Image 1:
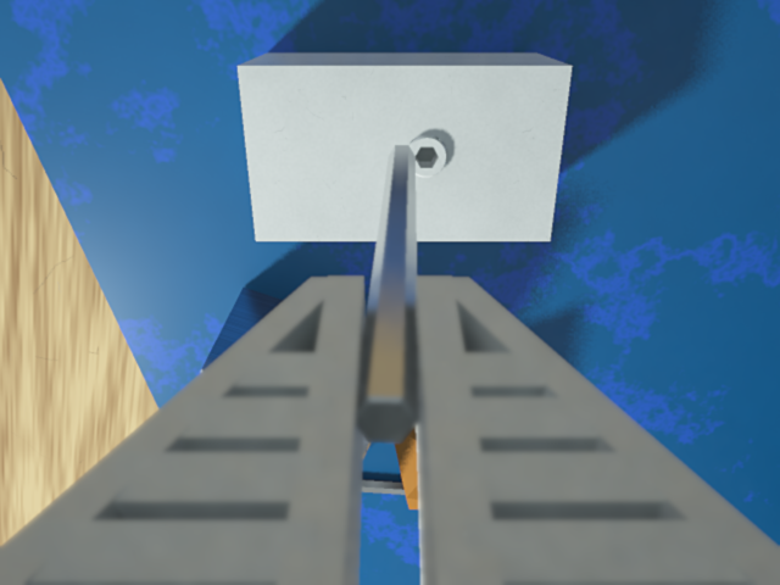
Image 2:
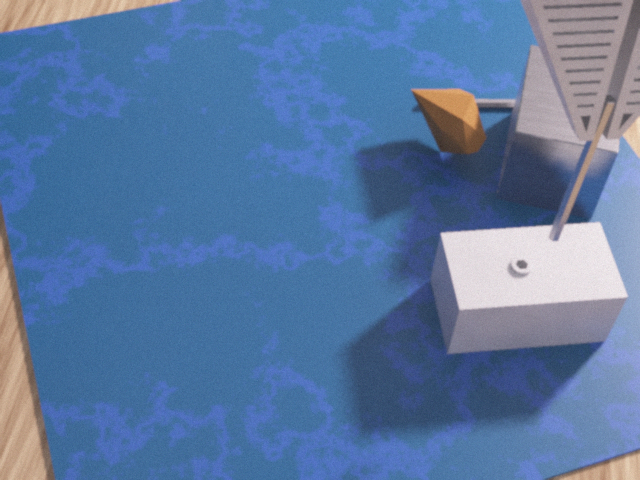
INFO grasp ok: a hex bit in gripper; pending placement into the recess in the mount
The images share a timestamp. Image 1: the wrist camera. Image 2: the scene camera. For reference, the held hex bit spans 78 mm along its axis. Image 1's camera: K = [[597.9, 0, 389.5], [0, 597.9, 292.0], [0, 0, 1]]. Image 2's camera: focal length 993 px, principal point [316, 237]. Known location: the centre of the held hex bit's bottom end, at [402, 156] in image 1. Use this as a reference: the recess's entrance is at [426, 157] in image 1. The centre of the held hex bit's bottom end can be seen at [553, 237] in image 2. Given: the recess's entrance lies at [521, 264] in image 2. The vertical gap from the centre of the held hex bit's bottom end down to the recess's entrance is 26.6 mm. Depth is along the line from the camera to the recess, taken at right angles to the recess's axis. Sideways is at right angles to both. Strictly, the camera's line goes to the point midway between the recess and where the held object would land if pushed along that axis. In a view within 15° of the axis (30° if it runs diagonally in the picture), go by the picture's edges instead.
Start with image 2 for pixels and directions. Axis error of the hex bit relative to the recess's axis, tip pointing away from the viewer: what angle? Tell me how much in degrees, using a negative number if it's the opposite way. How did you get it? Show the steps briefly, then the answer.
If it were straight, the hex bit would be seen about 41° from end-on
It's seen about 43° from end-on
Its back end leans 43 - 41 = 2° away from the viewer, so its tip points toward the viewer
Answer: -2

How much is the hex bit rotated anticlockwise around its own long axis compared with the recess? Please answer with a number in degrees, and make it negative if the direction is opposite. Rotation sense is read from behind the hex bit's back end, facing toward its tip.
0

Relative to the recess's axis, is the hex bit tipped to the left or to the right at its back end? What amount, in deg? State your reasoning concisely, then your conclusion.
Tip at [553, 237]
50 mm back along its center line: [587, 153]
If it were straight, that would be at [583, 156]
The difference has a component of 2.6 px to the right
At about 2.72 px/mm, that's 2.6 / 2.72 = 1.0 mm
Its back end leans asin(1.0 / 50) = 1° that way, so its tip points to the left
Answer: Right, 1°

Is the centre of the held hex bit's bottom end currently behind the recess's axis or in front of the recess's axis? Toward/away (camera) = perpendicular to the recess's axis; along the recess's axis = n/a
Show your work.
Image 2: tip at [553, 237], recess at [521, 264]
Image 1: tip at [402, 156], recess at [426, 157]
Let g be the gap along the axis, d the offset away from image 2's camera, and s the offset to the right in image 2
s ≈ 8.8 mm
In image 2 it looks 14.7 mm out along the axis: 0.63 g + 0.78 d - 0.01 s = 14.7
In image 1 it looks -4.5 mm across the axis (right is positive): -0.69 d - 0.72 s = -4.5
Solving: g = 26.8 mm, d = -2.7 mm
Answer: In front
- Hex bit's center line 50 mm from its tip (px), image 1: [395, 266]
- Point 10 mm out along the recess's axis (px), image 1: [429, 168]
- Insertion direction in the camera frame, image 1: [0.00, -0.44, 0.90]
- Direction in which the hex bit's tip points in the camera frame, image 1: [0.03, -0.46, 0.89]
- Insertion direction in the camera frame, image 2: [-0.04, 0.62, 0.79]
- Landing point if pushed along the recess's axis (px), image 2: [539, 275]
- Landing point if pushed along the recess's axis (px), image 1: [399, 128]

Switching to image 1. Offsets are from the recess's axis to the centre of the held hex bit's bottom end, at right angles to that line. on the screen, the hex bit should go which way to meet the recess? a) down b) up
a

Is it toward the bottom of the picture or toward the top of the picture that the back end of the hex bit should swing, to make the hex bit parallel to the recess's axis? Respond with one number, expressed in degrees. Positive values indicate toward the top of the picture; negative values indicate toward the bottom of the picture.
+1

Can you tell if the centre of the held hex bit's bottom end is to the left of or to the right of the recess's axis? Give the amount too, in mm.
Left, 6.4 mm
